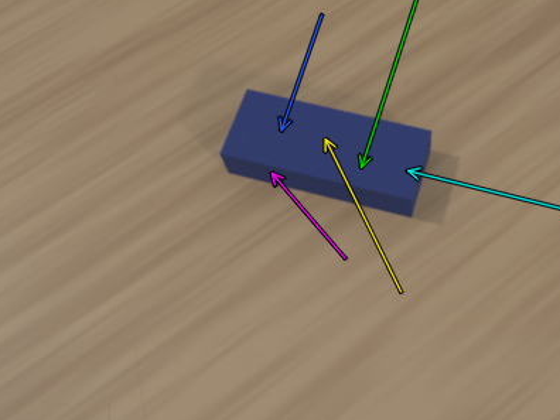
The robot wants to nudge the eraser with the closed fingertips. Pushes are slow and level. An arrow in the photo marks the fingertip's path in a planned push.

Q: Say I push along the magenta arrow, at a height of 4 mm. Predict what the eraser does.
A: It slides, and turns clockwise by about 10° (seen from above).
